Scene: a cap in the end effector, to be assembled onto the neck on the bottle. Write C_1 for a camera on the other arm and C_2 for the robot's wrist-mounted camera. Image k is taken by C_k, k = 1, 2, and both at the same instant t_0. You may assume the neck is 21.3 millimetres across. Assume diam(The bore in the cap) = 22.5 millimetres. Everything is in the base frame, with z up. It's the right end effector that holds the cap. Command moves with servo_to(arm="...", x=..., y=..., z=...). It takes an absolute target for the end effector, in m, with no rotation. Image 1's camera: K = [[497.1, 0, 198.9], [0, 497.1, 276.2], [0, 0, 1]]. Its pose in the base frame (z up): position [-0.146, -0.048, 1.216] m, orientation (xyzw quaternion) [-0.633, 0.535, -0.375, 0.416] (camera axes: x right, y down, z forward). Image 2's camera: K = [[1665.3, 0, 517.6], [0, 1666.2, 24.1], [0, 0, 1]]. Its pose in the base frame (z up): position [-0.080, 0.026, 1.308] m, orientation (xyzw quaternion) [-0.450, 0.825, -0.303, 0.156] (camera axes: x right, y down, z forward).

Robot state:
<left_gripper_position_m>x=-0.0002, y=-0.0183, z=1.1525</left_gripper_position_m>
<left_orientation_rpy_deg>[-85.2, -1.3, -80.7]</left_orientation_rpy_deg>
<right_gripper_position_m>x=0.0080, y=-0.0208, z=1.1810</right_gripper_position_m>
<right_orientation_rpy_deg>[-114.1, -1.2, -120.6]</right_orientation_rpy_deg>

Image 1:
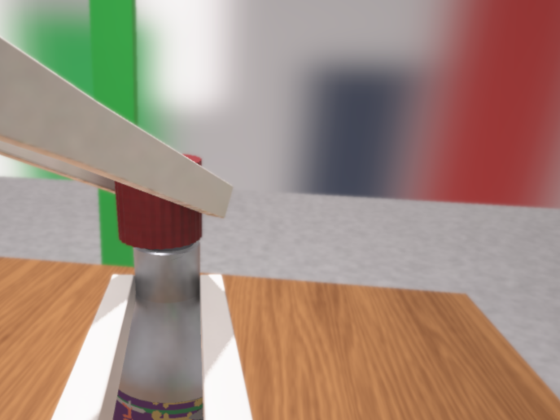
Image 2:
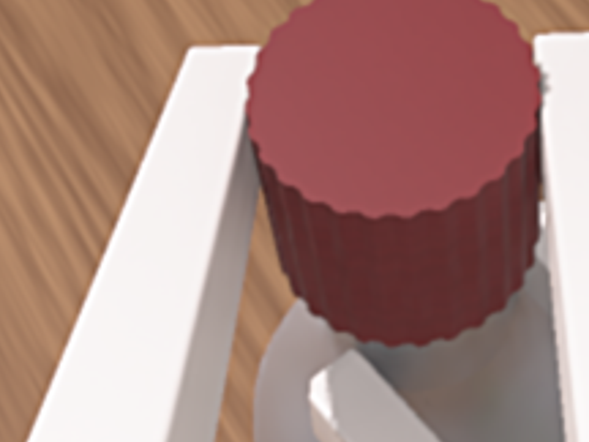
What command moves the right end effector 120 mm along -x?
servo_to(arm="right", x=-0.1120, y=-0.0208, z=1.1810)
